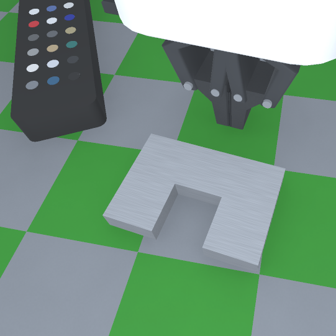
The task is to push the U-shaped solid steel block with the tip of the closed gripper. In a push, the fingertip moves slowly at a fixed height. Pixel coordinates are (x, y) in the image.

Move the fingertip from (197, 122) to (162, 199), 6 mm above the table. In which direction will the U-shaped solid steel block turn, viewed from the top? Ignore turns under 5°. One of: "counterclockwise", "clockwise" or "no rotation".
counterclockwise
